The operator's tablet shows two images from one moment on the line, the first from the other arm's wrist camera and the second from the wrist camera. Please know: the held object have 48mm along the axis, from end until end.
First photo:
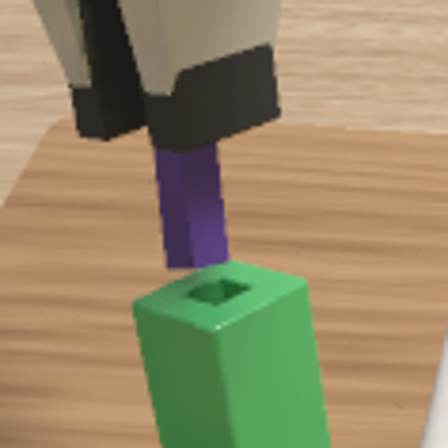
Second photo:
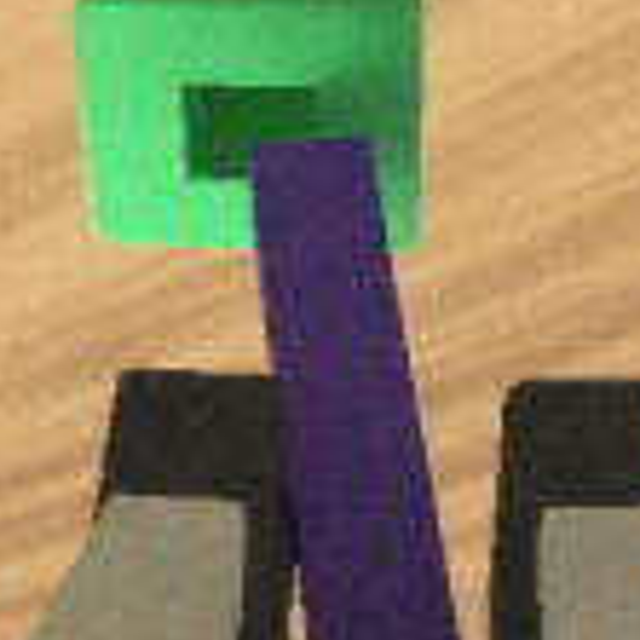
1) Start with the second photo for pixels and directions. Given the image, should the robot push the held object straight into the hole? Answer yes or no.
No. Swing the held object's rear end 10° left and 11° to the near side, pivoting on its leading end. Shift the held object 3.8 mm left and 0.6 mm to the far side. Then guide it straight in.
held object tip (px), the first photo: (197, 265)
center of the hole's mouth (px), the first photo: (218, 290)
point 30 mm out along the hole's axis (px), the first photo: (188, 105)
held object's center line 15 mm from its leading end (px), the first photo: (187, 171)
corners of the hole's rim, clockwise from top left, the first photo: (183, 295), (220, 277), (253, 286), (215, 304)
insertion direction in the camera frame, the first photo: [0.08, 0.90, 0.43]
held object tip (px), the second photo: (308, 174)
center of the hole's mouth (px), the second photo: (250, 136)
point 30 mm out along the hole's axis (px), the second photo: (206, 515)
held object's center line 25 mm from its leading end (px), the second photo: (364, 539)
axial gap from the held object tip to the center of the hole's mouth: 3.6 mm
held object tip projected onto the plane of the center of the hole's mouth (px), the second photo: (311, 135)
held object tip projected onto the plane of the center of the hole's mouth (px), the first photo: (201, 286)
